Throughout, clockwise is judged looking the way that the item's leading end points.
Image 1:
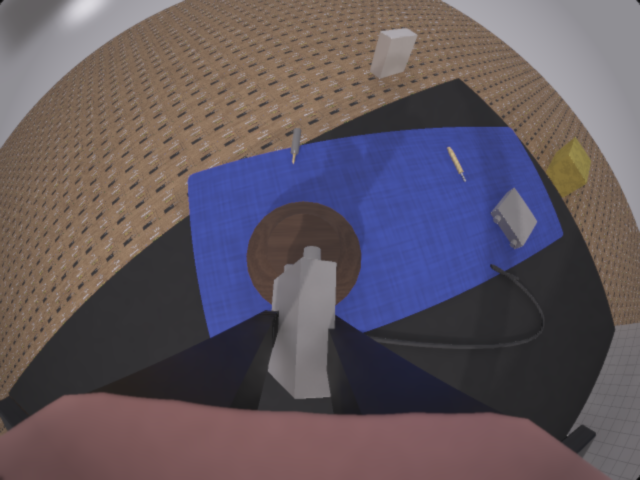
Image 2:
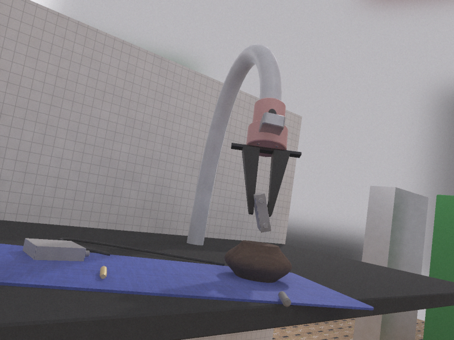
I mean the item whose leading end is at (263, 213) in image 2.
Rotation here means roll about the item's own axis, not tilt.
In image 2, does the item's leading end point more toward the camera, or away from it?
toward
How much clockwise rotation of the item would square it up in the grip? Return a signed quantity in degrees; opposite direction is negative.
-17
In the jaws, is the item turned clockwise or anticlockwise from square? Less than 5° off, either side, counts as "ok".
clockwise
